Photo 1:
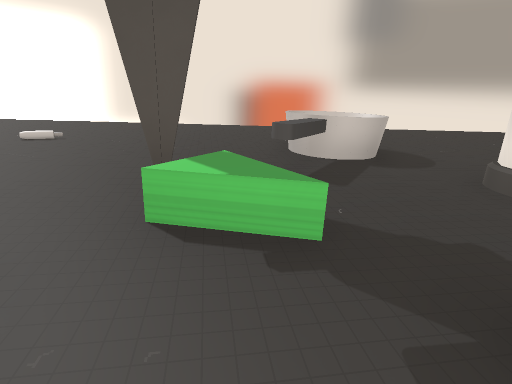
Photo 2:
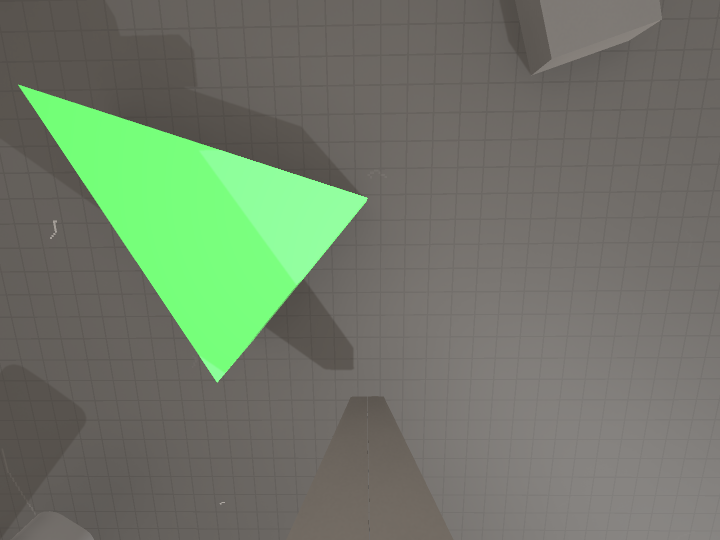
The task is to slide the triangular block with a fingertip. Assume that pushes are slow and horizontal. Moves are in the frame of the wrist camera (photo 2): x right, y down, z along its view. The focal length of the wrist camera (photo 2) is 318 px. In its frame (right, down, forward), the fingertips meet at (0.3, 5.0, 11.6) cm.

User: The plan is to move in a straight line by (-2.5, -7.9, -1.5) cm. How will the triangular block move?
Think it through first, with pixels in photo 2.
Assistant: The push goes from (367, 405) to (290, 176).
In photo 2, it goes mostly up.
The center of mass is at (227, 227).
The push's line passes right of the center of mass.
Pushing up, right of the center of mass, turns it counterclockwise.
Answer: It slides, and turns counterclockwise by about 40° (seen from above).
